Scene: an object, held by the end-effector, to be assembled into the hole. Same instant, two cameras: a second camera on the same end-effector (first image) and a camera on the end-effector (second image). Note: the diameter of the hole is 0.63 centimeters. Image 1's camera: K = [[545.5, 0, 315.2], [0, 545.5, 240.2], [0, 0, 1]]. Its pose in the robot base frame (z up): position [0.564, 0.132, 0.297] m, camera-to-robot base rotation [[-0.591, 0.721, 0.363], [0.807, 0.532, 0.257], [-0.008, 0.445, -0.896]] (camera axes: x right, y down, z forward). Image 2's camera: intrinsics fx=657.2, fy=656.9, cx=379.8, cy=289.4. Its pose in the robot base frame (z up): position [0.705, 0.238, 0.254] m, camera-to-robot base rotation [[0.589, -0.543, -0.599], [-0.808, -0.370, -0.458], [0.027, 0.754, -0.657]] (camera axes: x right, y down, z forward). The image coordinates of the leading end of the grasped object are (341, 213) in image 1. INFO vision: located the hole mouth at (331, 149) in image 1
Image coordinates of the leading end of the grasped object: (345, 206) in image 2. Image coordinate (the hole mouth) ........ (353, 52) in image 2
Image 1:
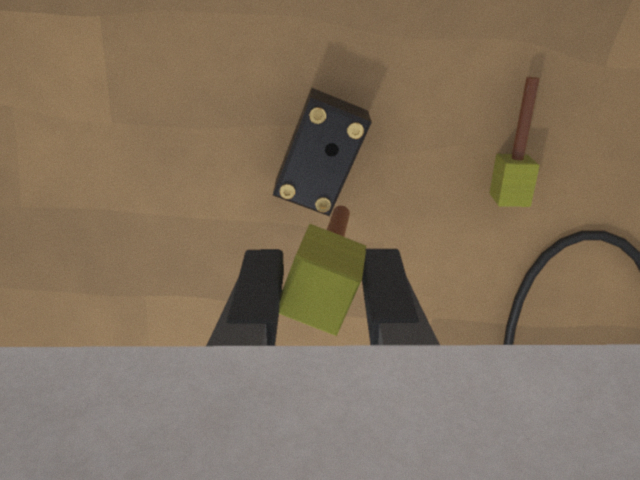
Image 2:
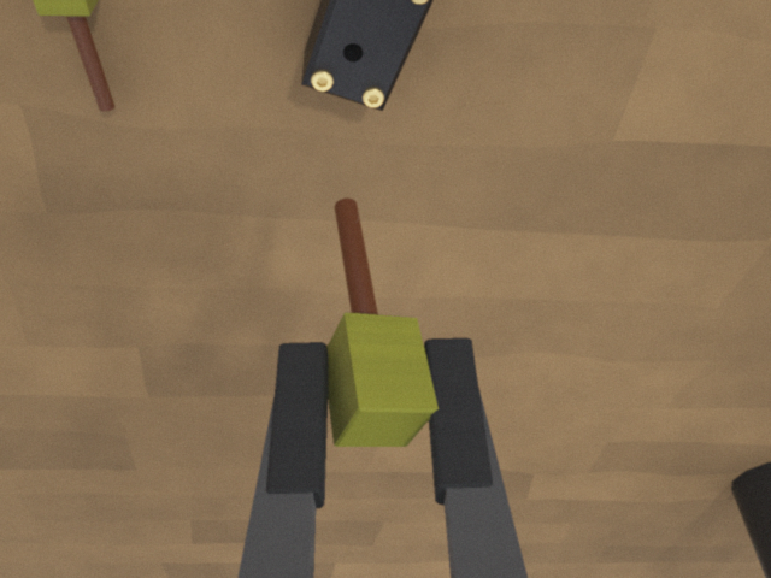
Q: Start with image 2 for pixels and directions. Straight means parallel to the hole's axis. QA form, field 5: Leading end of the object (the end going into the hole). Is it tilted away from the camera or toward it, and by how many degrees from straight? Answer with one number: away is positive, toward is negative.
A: -4.3°

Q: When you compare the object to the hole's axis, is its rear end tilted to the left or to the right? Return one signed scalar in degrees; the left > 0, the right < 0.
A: -7.7
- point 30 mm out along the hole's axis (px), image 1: (333, 172)
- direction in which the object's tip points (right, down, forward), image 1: [0.14, -0.37, 0.92]
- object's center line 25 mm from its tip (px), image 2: (360, 289)
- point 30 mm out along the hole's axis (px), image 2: (353, 108)
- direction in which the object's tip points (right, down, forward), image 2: [-0.16, -0.79, 0.59]
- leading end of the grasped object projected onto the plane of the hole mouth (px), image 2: (347, 53)
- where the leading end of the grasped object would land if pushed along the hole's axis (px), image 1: (335, 149)

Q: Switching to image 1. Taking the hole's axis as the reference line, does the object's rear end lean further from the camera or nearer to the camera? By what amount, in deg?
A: 5.2° nearer
